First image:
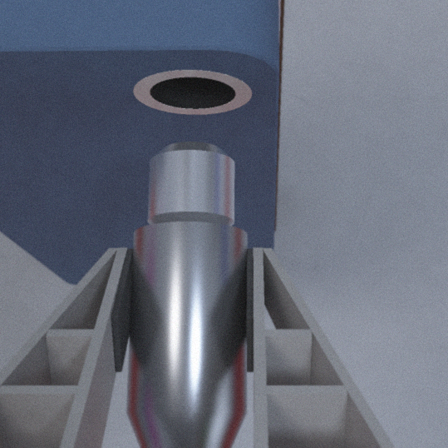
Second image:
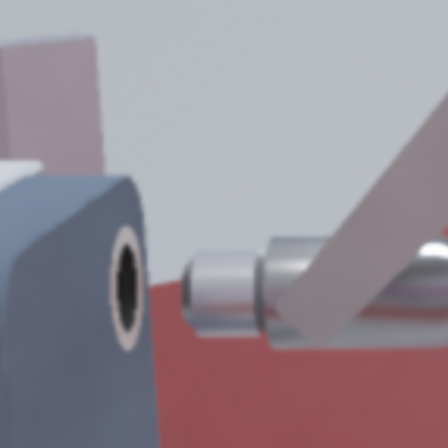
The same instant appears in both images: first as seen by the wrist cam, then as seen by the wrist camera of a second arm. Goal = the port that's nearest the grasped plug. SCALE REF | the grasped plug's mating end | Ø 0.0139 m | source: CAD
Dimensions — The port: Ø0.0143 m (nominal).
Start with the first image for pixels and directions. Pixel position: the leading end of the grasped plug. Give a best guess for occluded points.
(192, 151)
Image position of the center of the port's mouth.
(192, 93)
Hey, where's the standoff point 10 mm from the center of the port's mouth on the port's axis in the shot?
(191, 150)
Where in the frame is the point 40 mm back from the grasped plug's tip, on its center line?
(187, 405)
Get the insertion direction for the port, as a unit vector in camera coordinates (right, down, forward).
[0.00, -0.95, 0.31]
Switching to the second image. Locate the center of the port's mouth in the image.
(127, 288)
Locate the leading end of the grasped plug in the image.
(187, 293)
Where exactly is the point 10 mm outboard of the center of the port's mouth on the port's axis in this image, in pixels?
(188, 287)
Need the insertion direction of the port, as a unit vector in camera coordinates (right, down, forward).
[-1.00, 0.01, 0.05]
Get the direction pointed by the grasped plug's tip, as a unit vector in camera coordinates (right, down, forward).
[-1.00, 0.01, 0.05]
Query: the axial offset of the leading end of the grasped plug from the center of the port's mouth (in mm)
9.8 mm
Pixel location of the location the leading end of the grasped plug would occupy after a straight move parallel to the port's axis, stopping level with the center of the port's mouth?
(127, 293)
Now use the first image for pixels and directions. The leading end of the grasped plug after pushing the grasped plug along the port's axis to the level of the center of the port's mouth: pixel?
(193, 95)
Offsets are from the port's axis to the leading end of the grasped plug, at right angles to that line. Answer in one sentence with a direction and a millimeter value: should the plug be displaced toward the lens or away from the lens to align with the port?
It should be displaced 0.9 mm toward the lens.
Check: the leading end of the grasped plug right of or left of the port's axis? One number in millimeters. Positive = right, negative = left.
0.2
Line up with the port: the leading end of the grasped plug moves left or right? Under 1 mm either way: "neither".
neither
